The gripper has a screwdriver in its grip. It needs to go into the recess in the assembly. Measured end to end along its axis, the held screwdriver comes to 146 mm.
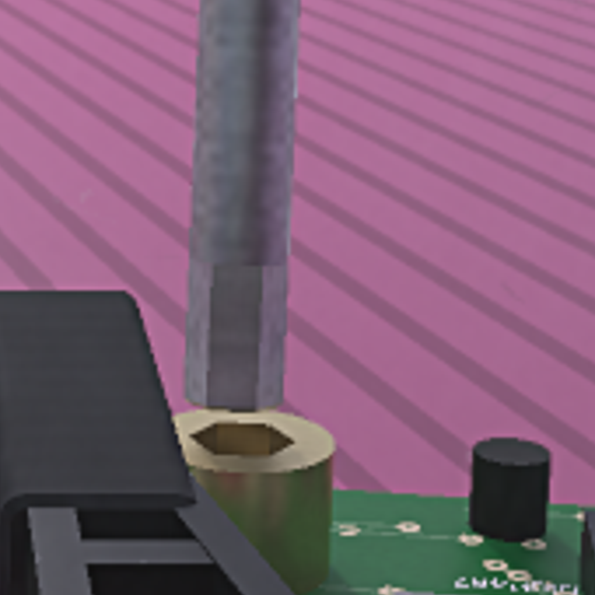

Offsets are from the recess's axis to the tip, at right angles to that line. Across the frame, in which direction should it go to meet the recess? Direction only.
right
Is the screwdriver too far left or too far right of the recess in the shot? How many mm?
Left, 0.7 mm
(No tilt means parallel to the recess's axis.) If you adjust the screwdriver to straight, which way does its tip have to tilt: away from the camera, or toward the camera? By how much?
Away from the camera, 11 degrees
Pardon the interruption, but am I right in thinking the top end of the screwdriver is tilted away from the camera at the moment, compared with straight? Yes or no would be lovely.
Yes
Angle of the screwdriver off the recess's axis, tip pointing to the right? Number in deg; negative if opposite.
-1
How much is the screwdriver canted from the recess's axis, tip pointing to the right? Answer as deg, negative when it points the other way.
-1
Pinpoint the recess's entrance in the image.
(242, 439)
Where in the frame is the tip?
(232, 406)
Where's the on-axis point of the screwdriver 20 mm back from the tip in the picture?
(244, 114)
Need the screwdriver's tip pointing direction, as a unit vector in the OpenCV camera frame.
[-0.03, 1.00, 0.07]
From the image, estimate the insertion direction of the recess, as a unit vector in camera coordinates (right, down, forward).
[0.01, 0.97, 0.25]
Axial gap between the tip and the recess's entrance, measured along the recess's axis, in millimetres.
1.8 mm
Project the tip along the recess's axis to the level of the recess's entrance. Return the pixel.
(231, 431)
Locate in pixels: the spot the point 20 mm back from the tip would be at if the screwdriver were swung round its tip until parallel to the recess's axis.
(241, 120)
